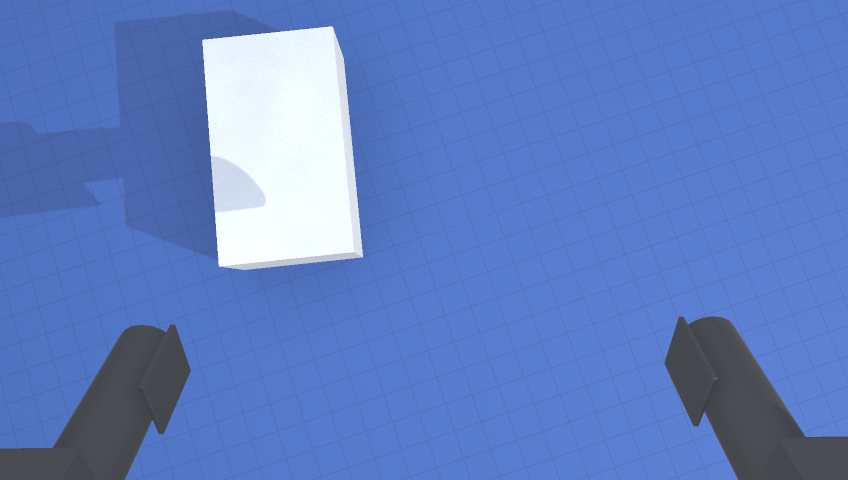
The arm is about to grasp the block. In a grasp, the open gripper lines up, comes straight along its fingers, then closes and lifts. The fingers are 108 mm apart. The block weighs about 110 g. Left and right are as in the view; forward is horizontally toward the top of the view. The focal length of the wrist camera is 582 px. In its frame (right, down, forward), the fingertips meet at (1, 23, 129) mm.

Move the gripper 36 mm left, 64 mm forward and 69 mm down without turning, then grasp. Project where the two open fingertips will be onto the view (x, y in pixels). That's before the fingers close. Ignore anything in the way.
(169, 144) and (477, 139)

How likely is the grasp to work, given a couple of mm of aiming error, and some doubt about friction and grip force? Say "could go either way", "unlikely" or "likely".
unlikely
